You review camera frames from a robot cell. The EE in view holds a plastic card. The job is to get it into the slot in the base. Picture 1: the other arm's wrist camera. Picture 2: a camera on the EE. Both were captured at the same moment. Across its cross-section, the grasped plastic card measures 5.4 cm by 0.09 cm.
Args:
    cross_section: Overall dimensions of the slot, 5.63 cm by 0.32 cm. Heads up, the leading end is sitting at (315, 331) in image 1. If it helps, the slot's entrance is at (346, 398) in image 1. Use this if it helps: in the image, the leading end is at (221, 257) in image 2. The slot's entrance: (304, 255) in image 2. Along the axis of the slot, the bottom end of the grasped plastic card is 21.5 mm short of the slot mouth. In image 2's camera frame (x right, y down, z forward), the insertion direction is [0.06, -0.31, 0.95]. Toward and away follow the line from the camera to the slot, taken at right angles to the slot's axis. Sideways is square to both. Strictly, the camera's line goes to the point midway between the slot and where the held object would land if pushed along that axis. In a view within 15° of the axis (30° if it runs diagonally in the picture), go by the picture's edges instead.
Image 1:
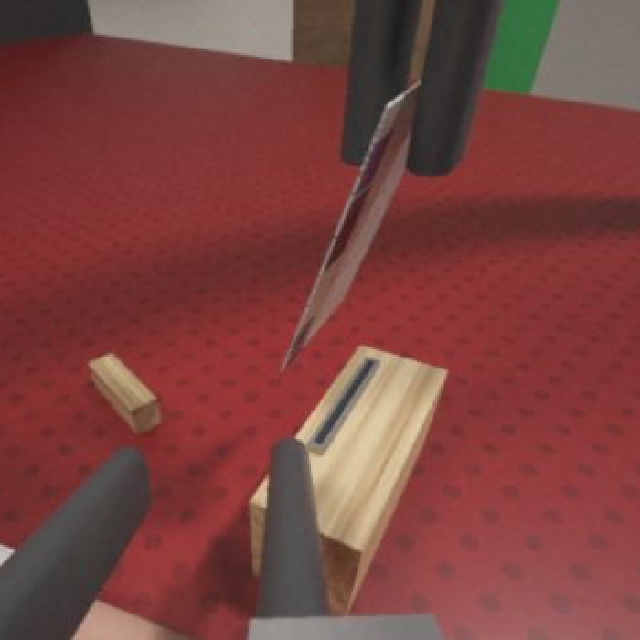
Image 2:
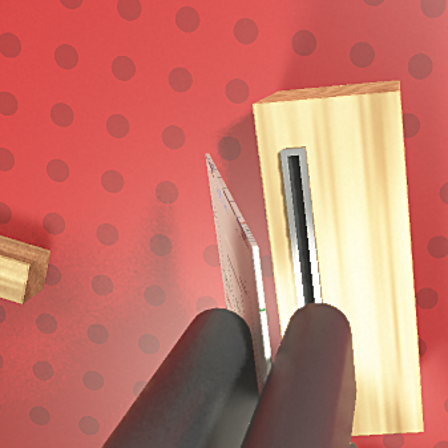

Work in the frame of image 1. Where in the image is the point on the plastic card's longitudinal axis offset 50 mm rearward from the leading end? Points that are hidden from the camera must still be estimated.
(367, 213)
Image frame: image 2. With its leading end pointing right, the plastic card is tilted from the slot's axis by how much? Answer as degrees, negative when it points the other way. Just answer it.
-16
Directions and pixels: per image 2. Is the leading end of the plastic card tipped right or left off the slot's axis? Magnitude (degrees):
left, 16°
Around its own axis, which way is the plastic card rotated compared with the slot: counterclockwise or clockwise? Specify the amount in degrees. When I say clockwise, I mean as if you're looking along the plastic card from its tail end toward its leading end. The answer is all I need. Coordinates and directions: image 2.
clockwise, 1°
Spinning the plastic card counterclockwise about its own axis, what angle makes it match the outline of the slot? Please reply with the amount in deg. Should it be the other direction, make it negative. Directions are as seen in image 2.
1
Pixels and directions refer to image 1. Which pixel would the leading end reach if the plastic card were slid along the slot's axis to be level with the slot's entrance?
(311, 375)
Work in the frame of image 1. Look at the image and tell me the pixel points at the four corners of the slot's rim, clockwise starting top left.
(368, 359), (375, 361), (321, 444), (313, 441)
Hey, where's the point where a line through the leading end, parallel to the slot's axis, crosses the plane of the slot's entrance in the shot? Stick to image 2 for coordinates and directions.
(237, 237)
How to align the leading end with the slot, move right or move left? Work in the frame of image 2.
right
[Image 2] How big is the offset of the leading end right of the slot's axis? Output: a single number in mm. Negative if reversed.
-18.7
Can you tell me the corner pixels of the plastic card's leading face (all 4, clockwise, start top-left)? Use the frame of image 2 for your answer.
(206, 159), (209, 158), (235, 348), (232, 348)
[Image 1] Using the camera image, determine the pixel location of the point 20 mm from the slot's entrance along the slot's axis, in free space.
(353, 357)
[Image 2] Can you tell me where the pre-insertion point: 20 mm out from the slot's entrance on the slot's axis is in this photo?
(295, 275)
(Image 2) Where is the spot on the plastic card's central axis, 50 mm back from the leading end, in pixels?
(246, 327)
